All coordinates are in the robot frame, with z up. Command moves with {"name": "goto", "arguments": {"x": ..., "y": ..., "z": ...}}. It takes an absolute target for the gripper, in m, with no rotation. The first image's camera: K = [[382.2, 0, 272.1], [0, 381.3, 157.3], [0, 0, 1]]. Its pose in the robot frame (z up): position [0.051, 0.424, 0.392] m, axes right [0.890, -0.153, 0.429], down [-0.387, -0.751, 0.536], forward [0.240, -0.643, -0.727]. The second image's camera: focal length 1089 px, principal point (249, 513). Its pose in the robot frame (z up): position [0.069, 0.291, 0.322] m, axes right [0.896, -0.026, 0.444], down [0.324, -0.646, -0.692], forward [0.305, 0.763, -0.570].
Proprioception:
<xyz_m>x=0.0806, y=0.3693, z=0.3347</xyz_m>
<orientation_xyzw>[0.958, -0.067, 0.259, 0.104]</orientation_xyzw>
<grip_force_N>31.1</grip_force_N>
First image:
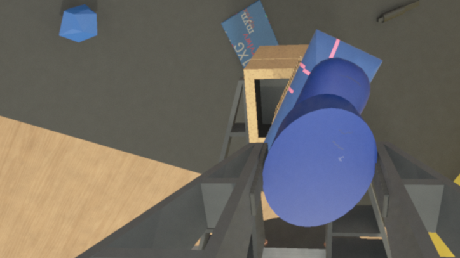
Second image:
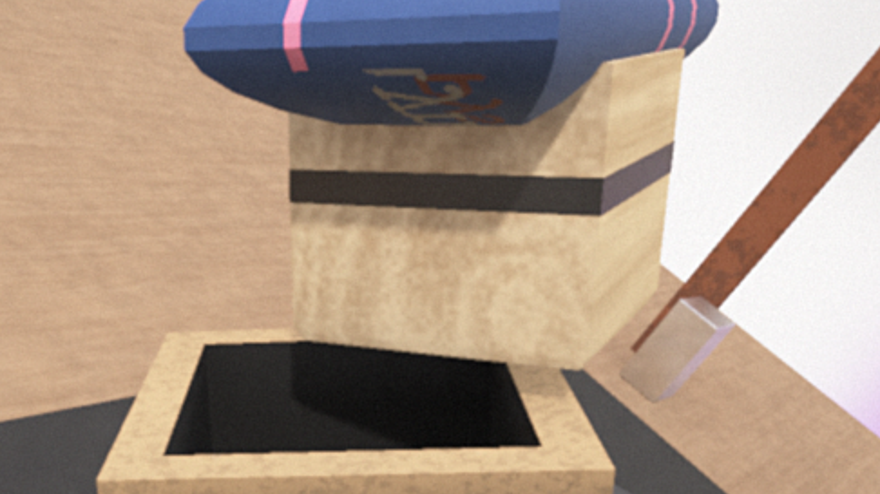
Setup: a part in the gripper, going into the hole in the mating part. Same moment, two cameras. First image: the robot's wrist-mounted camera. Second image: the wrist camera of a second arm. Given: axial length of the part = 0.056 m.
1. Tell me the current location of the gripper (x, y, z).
x=0.0806, y=0.3693, z=0.3347
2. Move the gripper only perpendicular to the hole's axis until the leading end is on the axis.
{"name": "goto", "arguments": {"x": 0.0715, "y": 0.3644, "z": 0.3310}}
